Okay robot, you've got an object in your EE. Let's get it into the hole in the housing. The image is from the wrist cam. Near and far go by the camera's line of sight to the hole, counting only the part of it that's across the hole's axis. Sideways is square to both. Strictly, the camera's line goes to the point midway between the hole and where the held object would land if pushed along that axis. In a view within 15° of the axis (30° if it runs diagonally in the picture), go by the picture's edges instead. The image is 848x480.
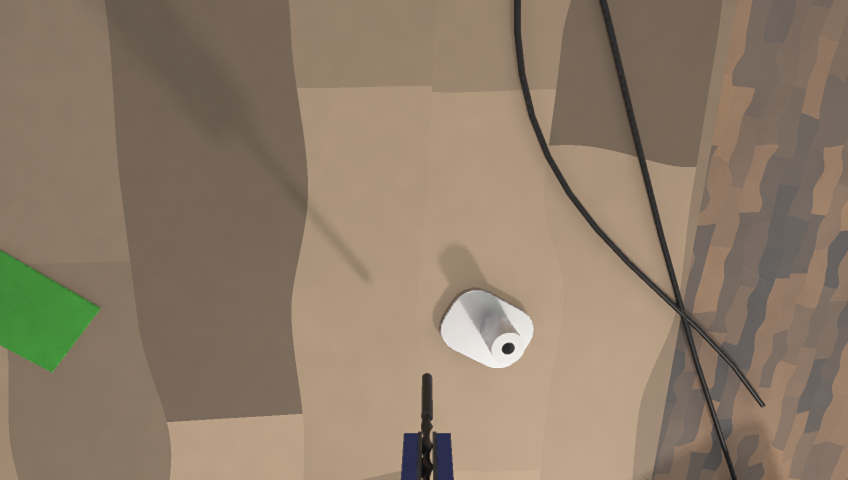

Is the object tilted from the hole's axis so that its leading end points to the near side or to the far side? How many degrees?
far side, 5 deg
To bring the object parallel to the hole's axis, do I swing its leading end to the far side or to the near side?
near side
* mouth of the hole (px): [508, 348]
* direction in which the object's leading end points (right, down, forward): [0.00, -0.27, 0.96]
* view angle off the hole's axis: 33 deg
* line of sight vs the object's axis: 30 deg
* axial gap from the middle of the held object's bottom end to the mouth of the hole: 1.7 mm
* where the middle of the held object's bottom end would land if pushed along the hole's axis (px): [426, 374]
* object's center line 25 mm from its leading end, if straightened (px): [440, 418]
